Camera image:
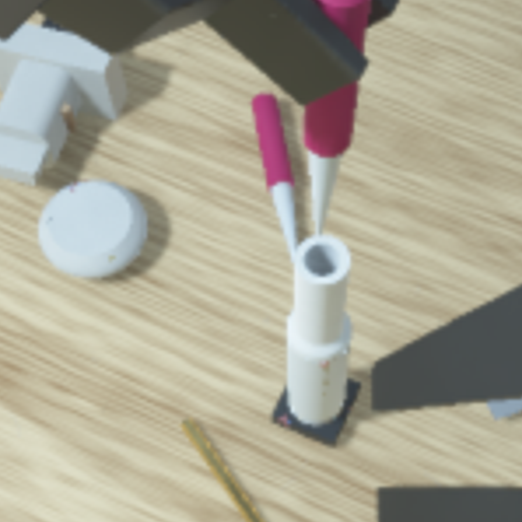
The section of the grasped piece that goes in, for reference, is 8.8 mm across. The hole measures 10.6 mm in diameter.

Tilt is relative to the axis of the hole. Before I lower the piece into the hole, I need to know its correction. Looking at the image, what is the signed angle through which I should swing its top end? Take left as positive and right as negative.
2°
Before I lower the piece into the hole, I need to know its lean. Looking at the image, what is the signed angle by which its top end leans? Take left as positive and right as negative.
-2°
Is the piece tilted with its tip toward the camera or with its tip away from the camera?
It's tilted 2° with its tip toward the camera.
